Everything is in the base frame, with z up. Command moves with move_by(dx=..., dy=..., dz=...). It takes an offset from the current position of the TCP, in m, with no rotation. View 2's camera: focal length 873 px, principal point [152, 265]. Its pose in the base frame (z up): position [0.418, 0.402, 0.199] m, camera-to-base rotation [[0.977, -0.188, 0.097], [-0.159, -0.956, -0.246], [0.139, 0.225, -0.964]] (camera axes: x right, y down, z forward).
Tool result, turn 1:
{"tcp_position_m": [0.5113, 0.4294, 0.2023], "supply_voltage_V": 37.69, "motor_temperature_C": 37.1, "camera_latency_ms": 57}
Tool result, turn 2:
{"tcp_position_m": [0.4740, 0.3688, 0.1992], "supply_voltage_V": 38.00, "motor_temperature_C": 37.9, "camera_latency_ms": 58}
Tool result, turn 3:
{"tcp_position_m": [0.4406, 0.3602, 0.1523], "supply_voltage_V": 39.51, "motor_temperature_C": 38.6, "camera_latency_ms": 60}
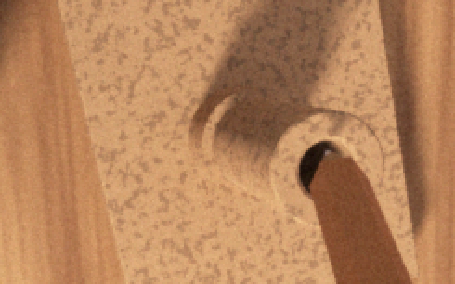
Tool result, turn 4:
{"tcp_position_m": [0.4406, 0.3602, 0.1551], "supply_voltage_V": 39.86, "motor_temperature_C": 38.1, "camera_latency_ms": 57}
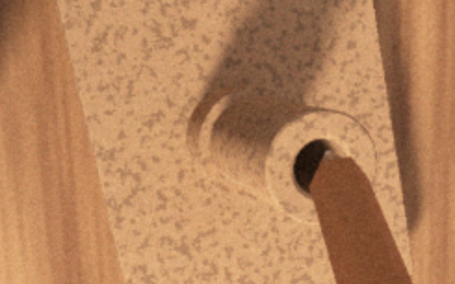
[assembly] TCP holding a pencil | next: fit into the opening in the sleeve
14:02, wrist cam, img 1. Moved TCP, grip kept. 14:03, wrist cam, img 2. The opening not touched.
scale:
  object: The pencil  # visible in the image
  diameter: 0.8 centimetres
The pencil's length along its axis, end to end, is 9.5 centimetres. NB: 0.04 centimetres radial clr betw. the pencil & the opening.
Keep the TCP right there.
move_by(dx=0.0000, dy=0.0000, dz=0.0000)
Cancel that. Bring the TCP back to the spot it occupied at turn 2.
move_by(dx=0.0334, dy=0.0086, dz=0.0441)
